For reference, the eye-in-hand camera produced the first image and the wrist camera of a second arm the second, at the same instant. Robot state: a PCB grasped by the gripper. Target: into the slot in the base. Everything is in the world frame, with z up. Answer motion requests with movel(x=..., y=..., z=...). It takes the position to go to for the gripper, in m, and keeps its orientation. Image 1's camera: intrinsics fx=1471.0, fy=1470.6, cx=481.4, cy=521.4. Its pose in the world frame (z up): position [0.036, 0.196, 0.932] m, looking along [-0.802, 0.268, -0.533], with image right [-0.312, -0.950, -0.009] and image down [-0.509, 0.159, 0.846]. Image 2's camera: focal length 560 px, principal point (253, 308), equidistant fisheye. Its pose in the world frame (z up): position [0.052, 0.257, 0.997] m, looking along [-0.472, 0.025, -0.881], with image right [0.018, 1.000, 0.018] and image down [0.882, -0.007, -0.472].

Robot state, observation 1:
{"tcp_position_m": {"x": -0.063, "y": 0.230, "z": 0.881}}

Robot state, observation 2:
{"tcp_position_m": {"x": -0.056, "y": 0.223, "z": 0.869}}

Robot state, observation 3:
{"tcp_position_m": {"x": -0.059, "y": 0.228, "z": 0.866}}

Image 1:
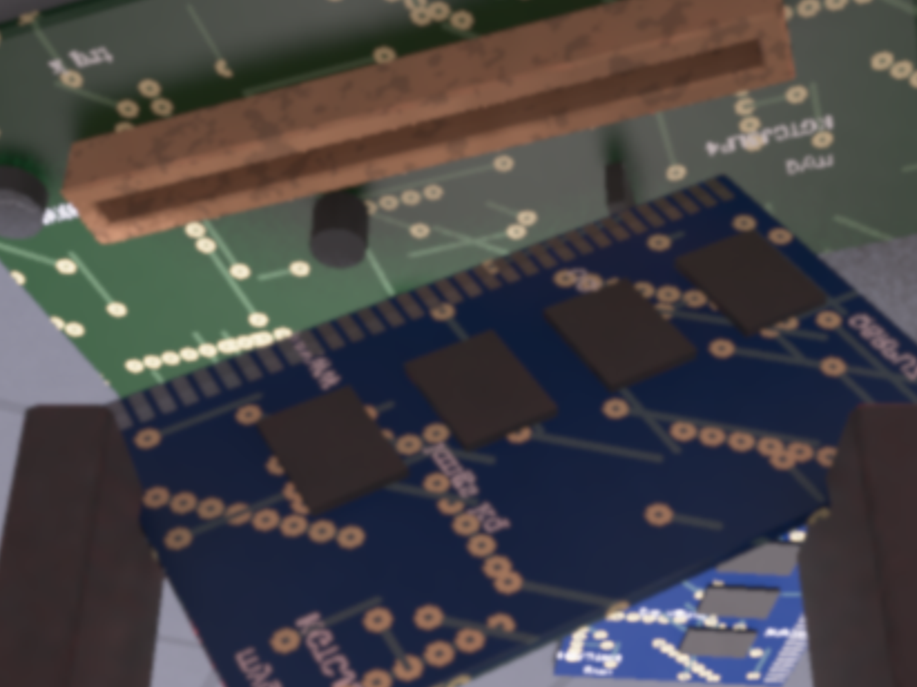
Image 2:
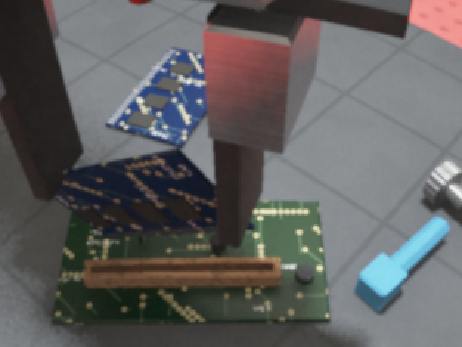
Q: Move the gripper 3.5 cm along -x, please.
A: movel(x=-0.094, y=0.228, z=0.866)
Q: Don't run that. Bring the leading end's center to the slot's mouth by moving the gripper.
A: movel(x=-0.055, y=0.229, z=0.850)
